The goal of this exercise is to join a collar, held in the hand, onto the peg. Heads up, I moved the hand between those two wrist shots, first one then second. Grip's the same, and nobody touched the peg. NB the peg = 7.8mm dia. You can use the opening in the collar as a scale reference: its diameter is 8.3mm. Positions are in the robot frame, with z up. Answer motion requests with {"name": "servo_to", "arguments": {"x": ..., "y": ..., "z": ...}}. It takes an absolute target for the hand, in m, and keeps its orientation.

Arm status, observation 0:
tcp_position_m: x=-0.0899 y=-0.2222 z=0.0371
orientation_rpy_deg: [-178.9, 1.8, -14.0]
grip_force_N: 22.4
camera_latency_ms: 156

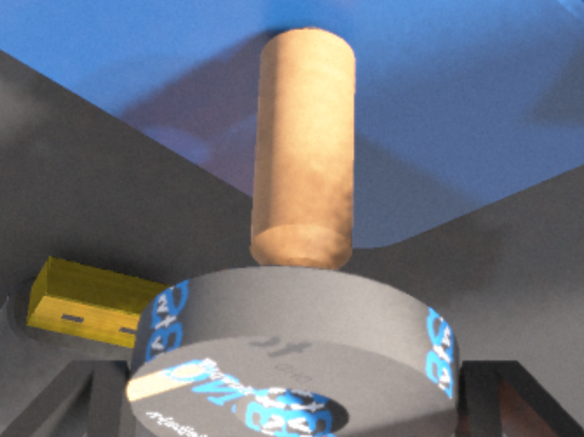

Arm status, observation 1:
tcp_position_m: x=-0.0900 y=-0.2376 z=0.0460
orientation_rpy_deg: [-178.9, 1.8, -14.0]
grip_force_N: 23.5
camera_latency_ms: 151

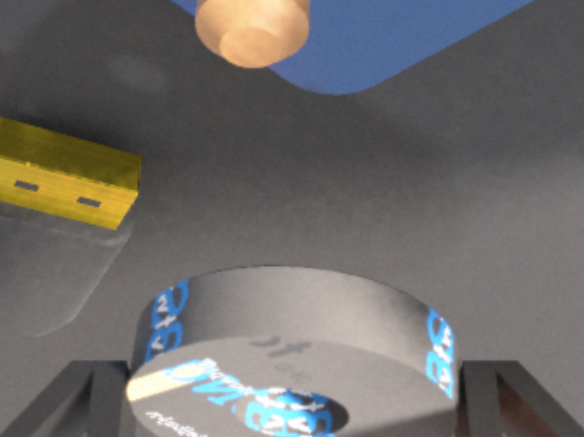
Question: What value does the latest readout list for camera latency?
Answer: 151 ms
